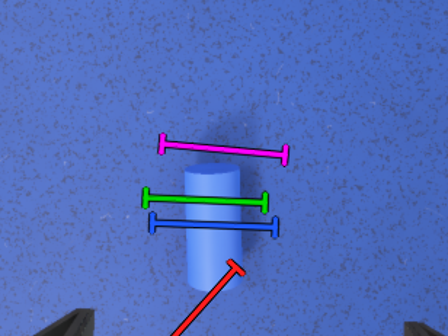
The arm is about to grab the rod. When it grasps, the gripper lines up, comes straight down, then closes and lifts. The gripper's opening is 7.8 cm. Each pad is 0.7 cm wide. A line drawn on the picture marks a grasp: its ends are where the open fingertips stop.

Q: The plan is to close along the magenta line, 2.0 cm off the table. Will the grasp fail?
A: Yes
